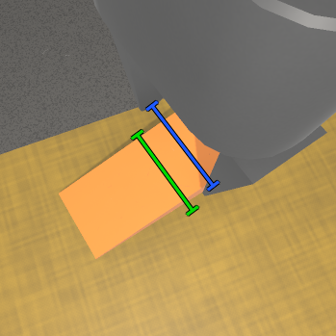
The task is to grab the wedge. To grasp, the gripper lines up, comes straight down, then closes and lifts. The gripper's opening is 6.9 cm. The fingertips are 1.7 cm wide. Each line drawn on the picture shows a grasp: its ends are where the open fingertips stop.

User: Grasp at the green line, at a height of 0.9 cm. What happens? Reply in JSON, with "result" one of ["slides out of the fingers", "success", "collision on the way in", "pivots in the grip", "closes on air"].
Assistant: {"result": "success"}
